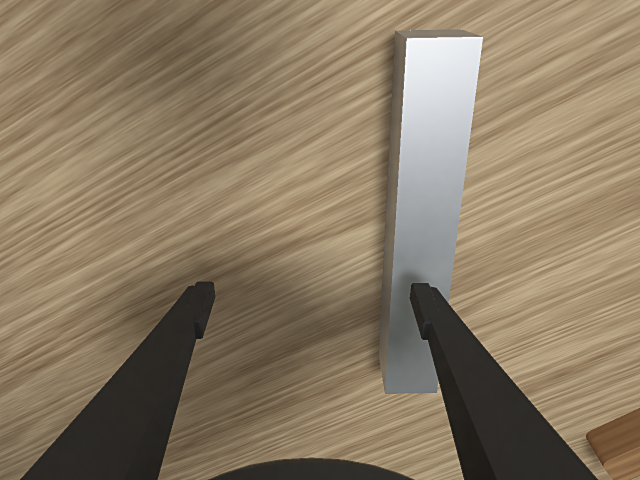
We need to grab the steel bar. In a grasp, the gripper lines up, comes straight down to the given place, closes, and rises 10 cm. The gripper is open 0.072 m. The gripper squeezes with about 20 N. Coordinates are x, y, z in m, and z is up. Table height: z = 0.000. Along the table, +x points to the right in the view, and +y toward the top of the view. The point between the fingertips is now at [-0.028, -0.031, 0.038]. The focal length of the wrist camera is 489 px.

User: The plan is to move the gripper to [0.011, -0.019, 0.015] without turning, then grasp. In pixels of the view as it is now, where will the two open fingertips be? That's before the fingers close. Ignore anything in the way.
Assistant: [319, 233] and [499, 234]

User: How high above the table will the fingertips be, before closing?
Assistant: 0.015 m

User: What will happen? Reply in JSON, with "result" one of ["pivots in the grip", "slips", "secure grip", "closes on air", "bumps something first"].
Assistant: {"result": "secure grip"}

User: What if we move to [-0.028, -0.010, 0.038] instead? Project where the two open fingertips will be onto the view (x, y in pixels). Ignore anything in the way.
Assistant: [208, 239] and [415, 241]

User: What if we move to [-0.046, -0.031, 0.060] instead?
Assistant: [148, 327] and [368, 328]
